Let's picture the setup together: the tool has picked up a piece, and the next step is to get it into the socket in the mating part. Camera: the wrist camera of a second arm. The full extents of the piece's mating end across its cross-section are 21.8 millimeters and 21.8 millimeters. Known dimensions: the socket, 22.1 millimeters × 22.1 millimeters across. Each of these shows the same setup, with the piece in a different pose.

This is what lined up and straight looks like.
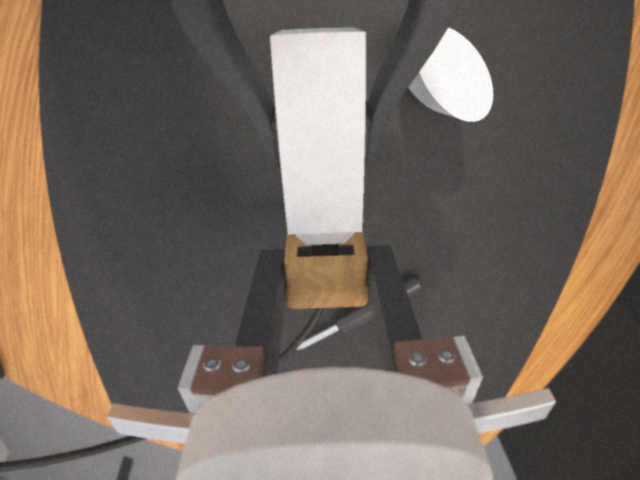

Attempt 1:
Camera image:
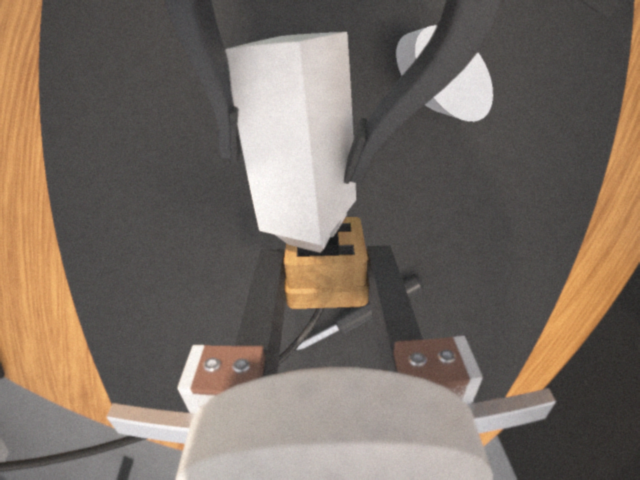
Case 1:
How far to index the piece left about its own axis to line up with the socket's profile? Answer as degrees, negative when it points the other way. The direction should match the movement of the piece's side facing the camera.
-27
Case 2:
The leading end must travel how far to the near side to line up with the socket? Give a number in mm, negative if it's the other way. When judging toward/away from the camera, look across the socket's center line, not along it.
-0.1
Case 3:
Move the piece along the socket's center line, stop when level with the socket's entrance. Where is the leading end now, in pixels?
(312, 239)

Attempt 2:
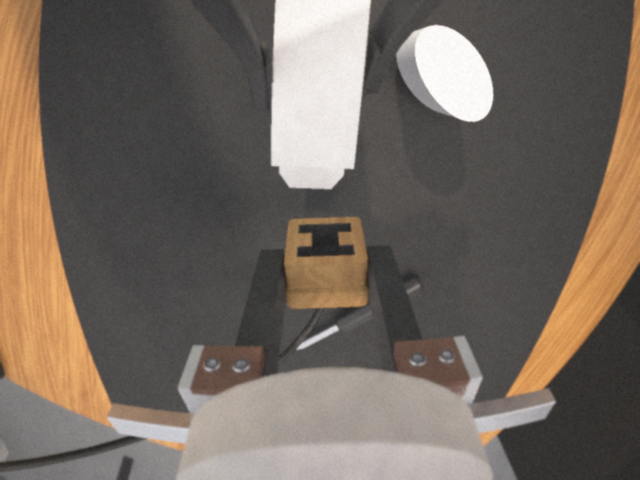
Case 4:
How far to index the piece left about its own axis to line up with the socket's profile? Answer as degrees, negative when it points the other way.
2
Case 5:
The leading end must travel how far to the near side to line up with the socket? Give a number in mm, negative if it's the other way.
0.0
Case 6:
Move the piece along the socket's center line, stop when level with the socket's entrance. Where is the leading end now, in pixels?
(313, 239)

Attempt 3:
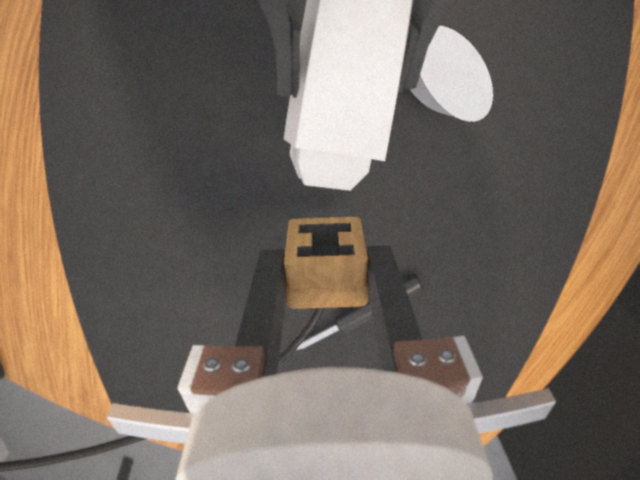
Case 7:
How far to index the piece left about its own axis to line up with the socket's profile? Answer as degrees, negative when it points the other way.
10
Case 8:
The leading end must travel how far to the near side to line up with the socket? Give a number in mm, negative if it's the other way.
-14.7
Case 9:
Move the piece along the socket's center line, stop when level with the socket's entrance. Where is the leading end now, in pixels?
(325, 261)
